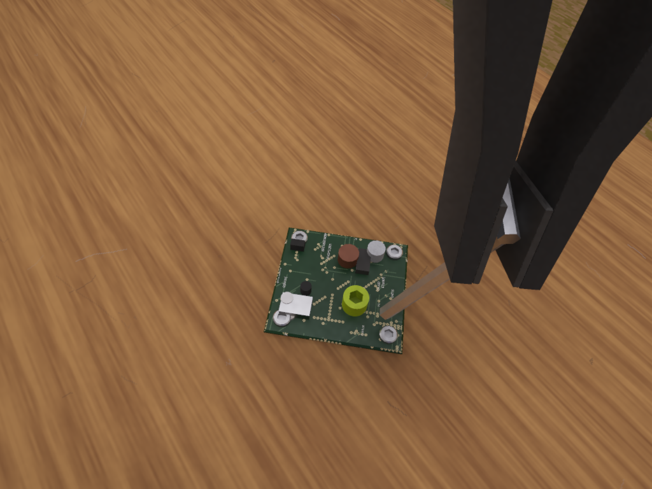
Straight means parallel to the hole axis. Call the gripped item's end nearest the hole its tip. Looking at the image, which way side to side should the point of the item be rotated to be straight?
Right

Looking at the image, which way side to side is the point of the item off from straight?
Left

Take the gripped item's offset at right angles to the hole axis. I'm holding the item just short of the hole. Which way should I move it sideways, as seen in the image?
Left.

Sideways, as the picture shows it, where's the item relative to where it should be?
Too far right

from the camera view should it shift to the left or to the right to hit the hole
to the left

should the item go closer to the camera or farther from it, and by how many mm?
farther from the camera, 8 mm
